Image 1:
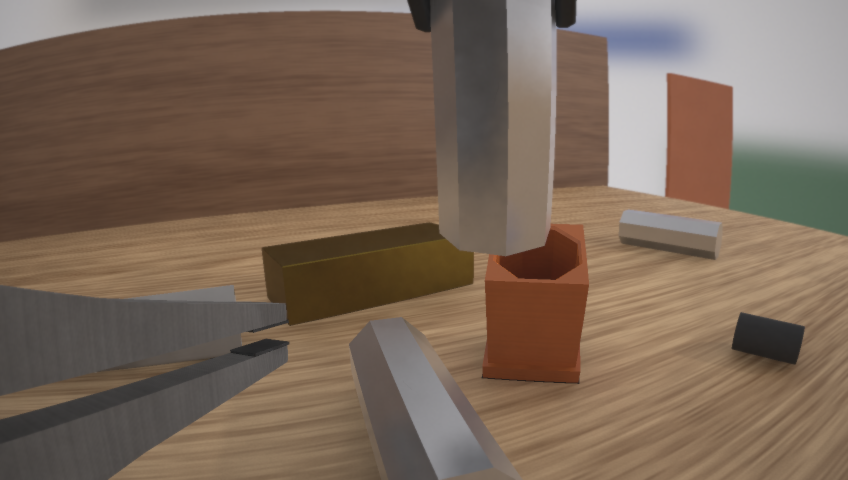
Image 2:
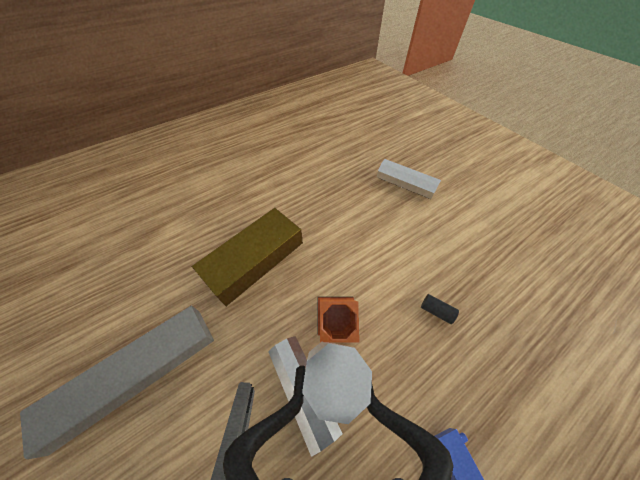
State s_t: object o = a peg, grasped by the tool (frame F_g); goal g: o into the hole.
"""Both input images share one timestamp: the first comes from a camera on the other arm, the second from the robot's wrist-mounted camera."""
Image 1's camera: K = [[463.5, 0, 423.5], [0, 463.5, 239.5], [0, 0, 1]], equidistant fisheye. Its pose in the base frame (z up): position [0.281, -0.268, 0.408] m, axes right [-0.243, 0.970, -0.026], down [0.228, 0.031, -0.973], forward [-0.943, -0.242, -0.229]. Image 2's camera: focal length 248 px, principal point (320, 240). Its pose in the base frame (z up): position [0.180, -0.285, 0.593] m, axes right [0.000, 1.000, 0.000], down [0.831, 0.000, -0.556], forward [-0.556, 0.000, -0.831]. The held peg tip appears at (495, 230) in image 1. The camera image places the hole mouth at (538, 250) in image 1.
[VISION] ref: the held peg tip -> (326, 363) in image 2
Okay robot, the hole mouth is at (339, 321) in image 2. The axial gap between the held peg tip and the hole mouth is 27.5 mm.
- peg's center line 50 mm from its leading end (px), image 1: (495, 49)
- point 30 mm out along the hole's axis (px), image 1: (539, 177)
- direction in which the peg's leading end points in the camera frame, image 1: [0.05, 0.90, 0.43]
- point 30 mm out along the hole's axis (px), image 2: (342, 326)
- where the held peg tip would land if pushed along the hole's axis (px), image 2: (325, 354)
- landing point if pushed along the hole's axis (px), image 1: (497, 301)
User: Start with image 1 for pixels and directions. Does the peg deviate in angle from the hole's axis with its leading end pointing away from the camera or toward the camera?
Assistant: toward
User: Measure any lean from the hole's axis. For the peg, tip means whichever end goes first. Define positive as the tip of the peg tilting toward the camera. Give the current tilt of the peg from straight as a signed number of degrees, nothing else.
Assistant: 11
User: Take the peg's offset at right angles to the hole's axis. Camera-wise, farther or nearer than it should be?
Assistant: Nearer
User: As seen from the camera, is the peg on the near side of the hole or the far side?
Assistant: near
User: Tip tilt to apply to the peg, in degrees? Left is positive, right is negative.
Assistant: -2°
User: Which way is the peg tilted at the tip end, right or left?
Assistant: Left
